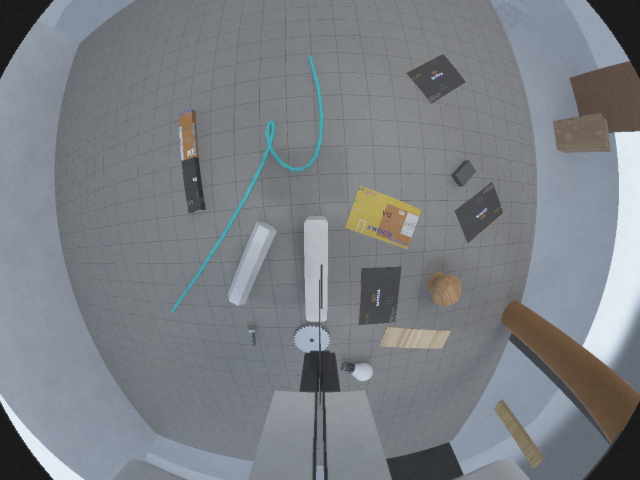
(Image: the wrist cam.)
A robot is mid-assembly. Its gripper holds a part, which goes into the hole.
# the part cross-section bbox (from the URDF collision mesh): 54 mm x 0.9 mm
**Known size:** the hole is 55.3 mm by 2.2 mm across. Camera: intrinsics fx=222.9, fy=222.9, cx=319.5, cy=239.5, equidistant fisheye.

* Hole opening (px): (321, 287)
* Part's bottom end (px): (319, 303)
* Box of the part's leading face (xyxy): [318, 280, 319, 322]
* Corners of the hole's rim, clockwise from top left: (320, 264), (322, 264), (322, 309), (320, 309)
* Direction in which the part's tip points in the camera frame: [-0.01, -0.44, 0.90]
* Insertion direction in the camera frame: [0.00, -0.21, 0.98]
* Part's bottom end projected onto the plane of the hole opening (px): (319, 282)
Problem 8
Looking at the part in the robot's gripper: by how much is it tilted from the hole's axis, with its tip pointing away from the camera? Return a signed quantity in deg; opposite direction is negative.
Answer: -14
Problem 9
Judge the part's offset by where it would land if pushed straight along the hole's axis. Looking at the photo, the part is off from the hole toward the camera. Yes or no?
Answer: Yes
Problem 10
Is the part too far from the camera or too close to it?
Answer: Too close to the camera, by 7 mm.
